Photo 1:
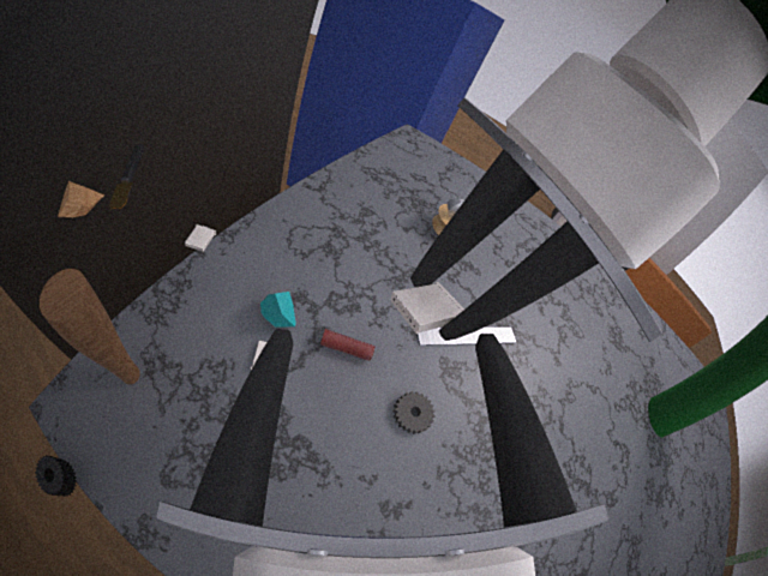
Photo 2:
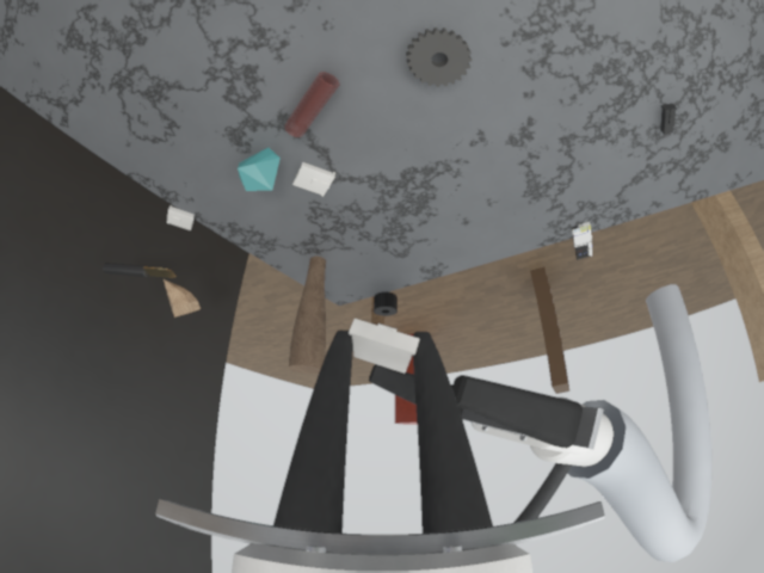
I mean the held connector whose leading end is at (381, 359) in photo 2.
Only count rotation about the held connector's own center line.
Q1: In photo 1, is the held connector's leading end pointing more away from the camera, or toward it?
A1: toward
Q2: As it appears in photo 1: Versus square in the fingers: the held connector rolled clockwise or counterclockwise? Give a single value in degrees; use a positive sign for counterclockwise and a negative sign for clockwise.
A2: 18
